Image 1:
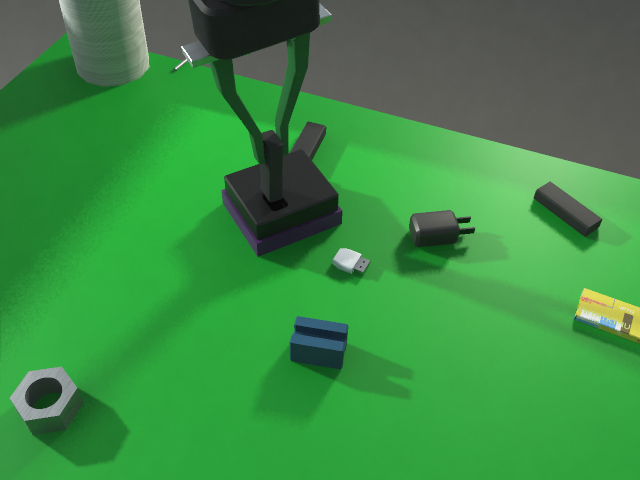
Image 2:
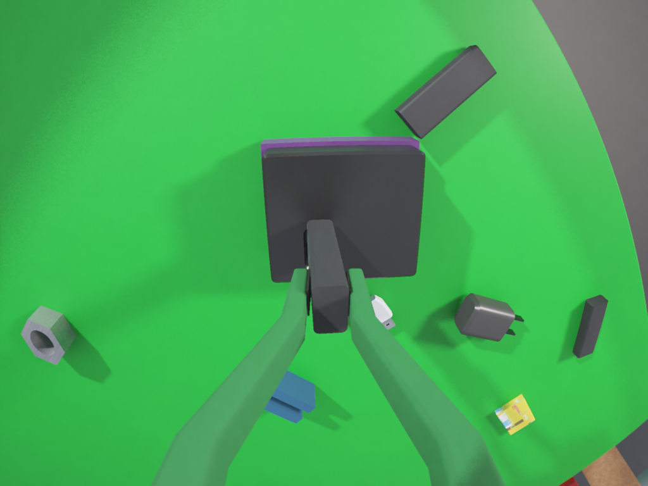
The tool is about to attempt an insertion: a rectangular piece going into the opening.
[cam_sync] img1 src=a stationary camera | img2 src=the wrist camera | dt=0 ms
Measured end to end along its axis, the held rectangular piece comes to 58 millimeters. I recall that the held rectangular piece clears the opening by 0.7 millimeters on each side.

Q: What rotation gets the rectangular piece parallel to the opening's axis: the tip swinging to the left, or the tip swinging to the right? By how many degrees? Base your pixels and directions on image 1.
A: 1 degree right
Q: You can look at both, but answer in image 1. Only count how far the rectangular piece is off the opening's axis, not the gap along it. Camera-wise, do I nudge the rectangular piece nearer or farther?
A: nearer
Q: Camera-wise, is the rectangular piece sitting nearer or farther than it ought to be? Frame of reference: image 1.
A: farther
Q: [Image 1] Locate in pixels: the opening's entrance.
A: (275, 200)
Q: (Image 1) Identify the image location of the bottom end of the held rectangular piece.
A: (271, 192)
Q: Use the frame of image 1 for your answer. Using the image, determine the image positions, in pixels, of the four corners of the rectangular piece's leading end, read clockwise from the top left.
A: (259, 187), (272, 183), (283, 198), (270, 202)
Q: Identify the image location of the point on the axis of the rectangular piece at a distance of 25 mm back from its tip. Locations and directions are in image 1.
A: (271, 170)
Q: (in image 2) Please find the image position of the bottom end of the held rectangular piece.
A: (320, 239)
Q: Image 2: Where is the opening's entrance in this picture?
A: (319, 249)
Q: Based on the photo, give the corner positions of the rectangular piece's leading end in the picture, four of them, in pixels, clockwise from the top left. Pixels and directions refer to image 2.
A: (306, 220), (332, 219), (332, 257), (307, 258)
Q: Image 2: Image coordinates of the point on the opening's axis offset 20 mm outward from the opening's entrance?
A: (321, 268)
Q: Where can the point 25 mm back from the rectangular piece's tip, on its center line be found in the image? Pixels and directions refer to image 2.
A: (323, 264)
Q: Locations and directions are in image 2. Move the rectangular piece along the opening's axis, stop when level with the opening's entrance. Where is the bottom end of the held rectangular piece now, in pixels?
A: (319, 236)
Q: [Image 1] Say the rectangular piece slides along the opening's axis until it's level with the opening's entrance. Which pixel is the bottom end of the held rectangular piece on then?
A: (271, 195)
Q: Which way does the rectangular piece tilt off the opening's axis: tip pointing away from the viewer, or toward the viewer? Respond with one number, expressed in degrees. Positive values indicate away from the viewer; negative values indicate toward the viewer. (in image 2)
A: -1
